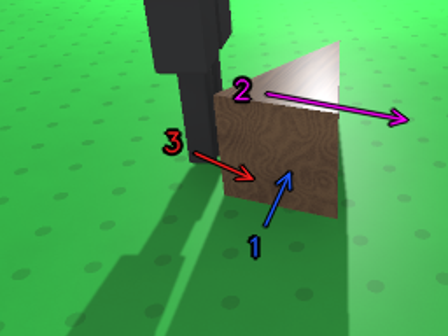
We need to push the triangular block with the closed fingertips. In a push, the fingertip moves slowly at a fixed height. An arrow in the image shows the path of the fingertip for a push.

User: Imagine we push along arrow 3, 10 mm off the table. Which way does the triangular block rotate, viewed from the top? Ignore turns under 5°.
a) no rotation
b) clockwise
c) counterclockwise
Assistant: c
